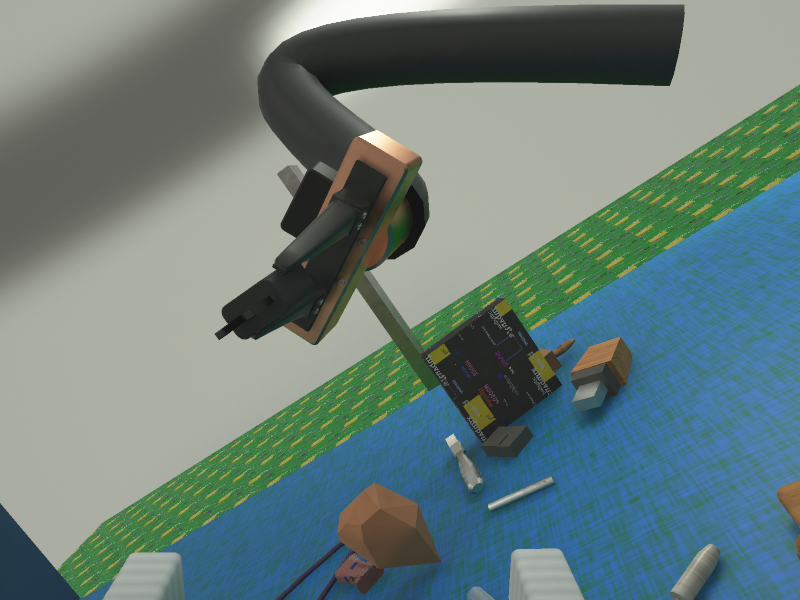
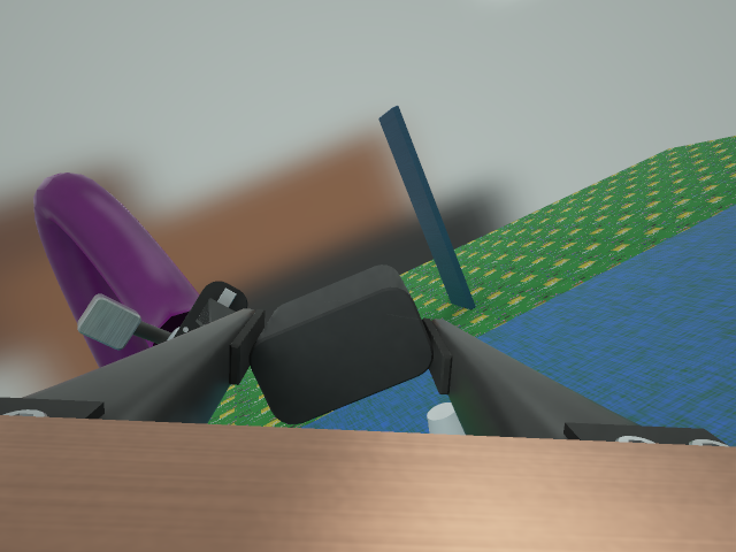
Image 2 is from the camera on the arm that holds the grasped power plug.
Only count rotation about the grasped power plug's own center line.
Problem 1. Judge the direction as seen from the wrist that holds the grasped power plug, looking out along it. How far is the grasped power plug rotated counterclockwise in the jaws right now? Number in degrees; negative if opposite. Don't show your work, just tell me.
26
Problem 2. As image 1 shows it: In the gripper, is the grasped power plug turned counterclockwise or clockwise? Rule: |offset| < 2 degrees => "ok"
Clockwise
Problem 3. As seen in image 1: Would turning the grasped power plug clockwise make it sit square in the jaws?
No
